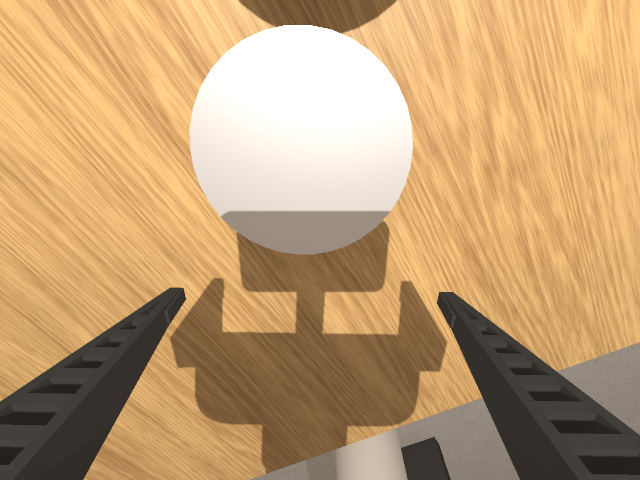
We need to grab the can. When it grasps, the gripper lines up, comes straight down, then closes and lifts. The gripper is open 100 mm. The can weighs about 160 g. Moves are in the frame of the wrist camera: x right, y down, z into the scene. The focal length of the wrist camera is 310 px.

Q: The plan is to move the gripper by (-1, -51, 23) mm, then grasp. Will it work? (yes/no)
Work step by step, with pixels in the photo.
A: Open fingertips: (204, 177) and (416, 180)
Their height above the table: 12 mm
Way in: clear.
The fingers overlap it by 23 mm from their tips.
Width at the pads: 80 mm
Once gripped, the pads press on it about 15° from head-on.
Weight: about 160 g
Center of mass: (303, 149), 14 mm horizontally from the middle of where it's gripped
The pads can hold that.
Answer: yes

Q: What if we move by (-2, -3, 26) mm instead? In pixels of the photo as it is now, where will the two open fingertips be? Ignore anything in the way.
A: (204, 278) and (412, 281)

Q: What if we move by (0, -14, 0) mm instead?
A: (185, 257) and (437, 261)

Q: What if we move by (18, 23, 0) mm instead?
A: (230, 351) and (482, 355)

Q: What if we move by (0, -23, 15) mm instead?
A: (199, 237) and (425, 240)
